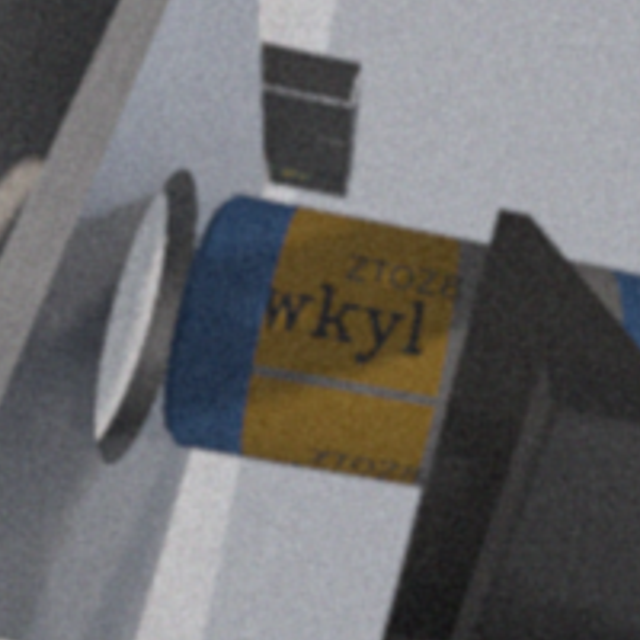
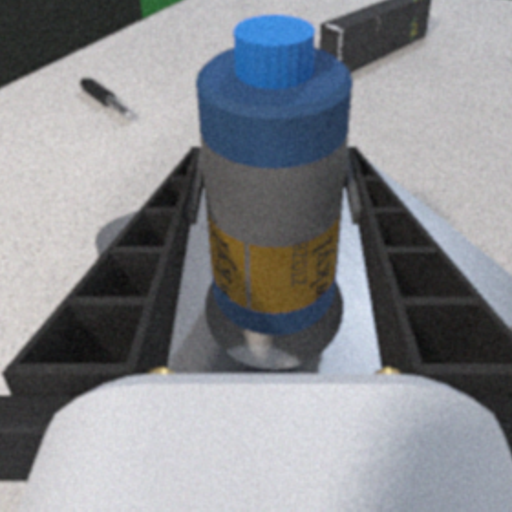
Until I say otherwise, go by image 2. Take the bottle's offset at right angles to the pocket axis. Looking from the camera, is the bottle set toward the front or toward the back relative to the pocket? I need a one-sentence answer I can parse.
It is set toward the back.
